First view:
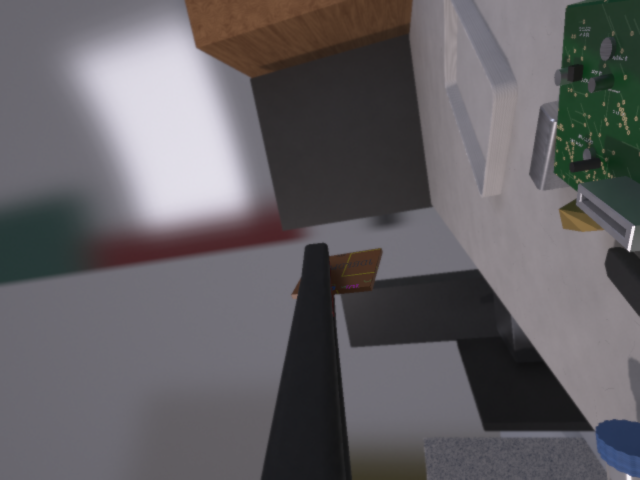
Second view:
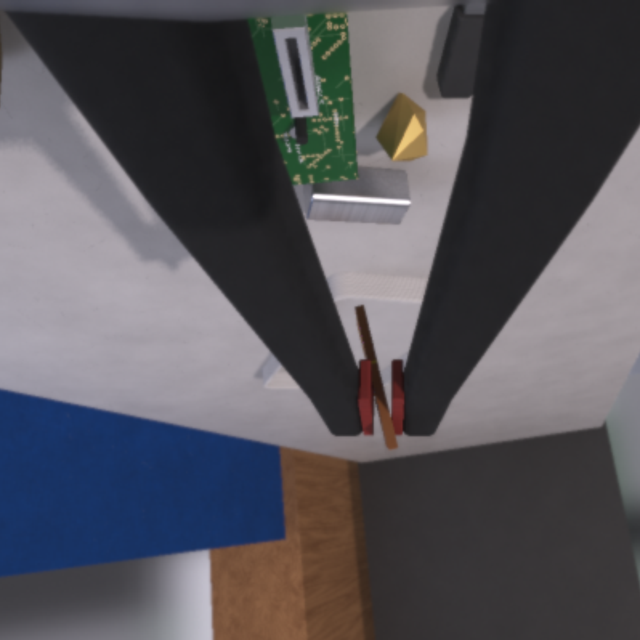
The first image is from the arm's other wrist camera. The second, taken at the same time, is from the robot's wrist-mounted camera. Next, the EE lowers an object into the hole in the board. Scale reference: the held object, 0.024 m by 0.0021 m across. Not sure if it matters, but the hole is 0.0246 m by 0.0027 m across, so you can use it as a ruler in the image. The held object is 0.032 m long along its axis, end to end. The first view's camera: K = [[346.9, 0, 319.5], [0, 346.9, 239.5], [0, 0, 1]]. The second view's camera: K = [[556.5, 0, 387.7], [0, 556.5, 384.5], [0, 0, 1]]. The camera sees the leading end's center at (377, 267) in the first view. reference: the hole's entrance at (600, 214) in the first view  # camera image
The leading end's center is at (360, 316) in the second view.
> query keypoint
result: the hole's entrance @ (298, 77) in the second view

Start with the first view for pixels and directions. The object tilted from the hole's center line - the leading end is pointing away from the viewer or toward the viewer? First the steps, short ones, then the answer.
Leading end at (377, 267)
10 mm back along its center line: (352, 271)
If it were straight, that would be at (350, 270)
The difference has a component of 0.9 px away from the viewer
At about 0.47 px/mm, that's 0.9 / 0.47 = 1.9 mm
Its rear end leans asin(1.9 / 10) = 11° that way, so its leading end points toward the viewer
So: Toward
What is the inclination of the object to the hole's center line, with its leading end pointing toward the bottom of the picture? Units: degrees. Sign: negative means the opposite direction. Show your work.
Leading end at (377, 267)
10 mm back along its center line: (352, 271)
If it were straight, that would be at (350, 270)
The difference has a component of 0.5 px toward the bottom of the picture
At about 2.66 px/mm, that's 0.5 / 2.66 = 0.2 mm
Its rear end leans asin(0.2 / 10) = 1° that way, so its leading end points toward the top of the picture
So: -1
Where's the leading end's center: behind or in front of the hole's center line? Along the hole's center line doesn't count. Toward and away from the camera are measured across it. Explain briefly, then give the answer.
The first view: leading end at (377, 267), hole at (600, 214)
The second view: leading end at (360, 316), hole at (298, 77)
Let g be the gap along the axis, d the offset away from the first view's camera, and s the offset downward in the first view
s ≈ 8.1 mm
In the first view it looks 65.4 mm out along the axis: 0.91 g + 0.42 d - 0.01 s = 65.4
In the second view it looks 9.7 mm across the axis (right is positive): 0.6 d + 0.8 s = 9.7
Solving: g = 69.5 mm, d = 5.4 mm
So: Behind
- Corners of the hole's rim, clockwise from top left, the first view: (580, 194), (625, 230), (623, 238), (580, 201)
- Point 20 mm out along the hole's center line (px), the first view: (527, 224)
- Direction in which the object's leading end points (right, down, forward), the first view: [0.88, -0.16, -0.44]
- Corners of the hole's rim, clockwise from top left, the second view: (285, 39), (296, 38), (308, 110), (299, 111)
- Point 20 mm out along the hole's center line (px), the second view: (303, 141)
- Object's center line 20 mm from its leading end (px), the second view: (379, 397)
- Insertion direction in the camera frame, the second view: [-0.11, -0.96, 0.24]
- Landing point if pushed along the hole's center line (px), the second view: (334, 74)
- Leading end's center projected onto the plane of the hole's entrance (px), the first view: (596, 241)
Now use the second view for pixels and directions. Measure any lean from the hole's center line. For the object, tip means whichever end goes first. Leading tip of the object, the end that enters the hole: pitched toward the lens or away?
Toward the lens
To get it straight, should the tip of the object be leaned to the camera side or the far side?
Lean it 9° to the far side.
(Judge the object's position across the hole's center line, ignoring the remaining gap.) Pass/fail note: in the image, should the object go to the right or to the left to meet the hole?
To the left
